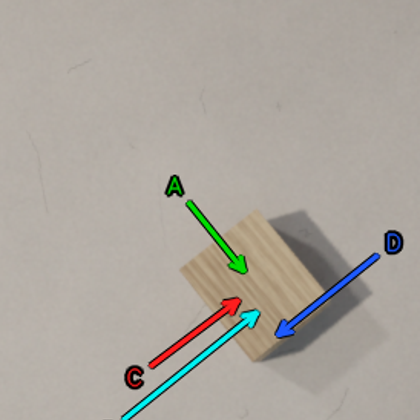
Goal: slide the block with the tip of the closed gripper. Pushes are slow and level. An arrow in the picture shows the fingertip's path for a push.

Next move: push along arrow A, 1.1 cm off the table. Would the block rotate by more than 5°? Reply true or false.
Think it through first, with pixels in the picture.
The push goes from (189, 203) to (243, 270).
In the picture, it goes mostly down.
The center of mass is at (257, 287).
The push's line passes through the center of mass.
Pushing down, through the center of mass, slides it with almost no turn.
Answer: false
